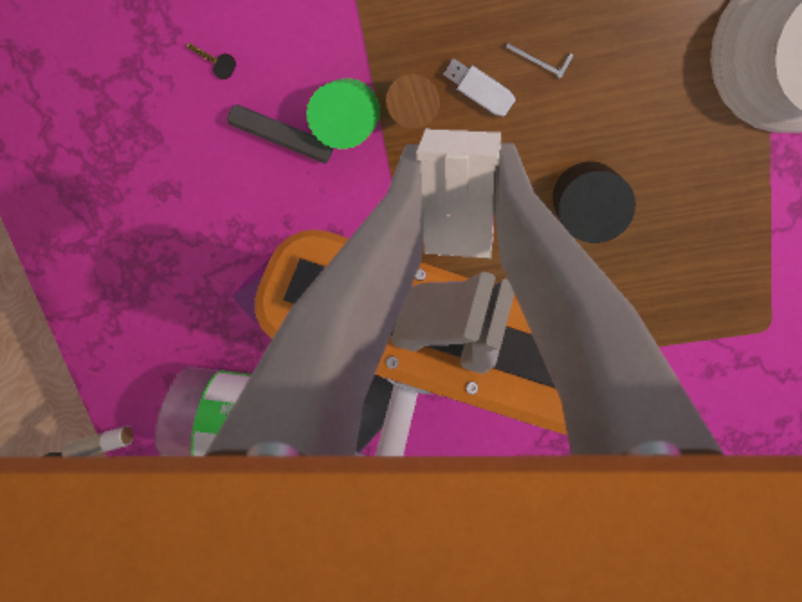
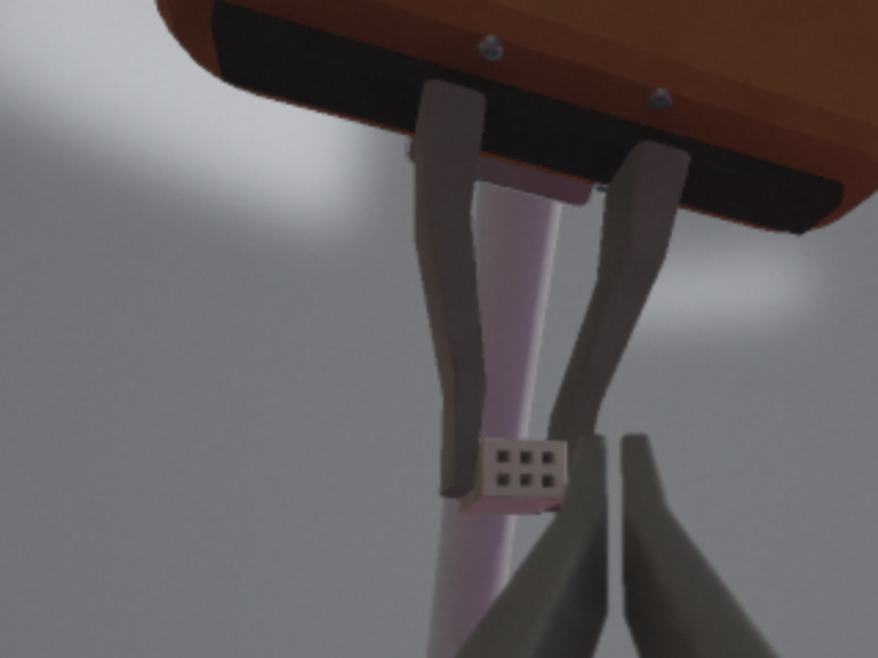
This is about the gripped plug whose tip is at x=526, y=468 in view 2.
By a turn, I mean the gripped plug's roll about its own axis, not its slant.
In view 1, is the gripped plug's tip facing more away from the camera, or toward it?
away
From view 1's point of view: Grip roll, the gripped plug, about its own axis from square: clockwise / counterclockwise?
clockwise
